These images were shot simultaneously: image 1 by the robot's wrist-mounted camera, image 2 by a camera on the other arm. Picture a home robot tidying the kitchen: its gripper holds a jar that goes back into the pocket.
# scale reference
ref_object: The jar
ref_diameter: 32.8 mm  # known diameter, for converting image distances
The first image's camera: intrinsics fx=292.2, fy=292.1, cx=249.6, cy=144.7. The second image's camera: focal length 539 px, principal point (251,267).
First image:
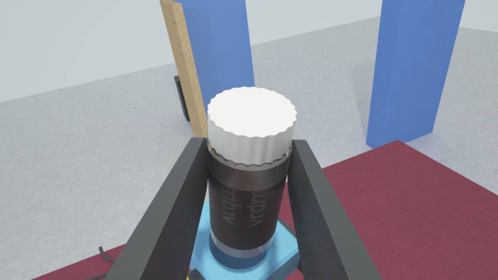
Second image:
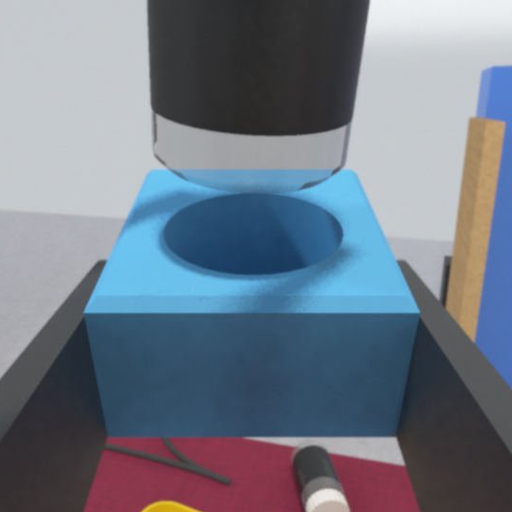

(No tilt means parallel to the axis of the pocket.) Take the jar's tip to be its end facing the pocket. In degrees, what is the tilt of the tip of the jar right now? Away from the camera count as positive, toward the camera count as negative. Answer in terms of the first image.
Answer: -3°
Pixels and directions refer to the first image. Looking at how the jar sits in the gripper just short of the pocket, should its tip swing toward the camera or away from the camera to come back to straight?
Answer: Its tip should swing 3° away from the camera.
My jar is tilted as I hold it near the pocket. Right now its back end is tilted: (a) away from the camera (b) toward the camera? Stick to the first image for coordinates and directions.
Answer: a
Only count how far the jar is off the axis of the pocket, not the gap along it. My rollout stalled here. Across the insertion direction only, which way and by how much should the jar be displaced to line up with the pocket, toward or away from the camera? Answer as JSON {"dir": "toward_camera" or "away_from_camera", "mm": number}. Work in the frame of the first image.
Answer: {"dir": "away_from_camera", "mm": 3.1}
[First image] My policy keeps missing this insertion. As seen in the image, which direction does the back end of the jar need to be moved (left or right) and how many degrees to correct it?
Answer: Left, 2 degrees
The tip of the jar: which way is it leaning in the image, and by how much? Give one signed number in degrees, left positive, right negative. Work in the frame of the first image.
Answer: 2°
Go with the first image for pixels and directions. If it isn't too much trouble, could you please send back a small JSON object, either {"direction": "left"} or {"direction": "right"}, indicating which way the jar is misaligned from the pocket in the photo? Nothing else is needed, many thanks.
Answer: {"direction": "right"}
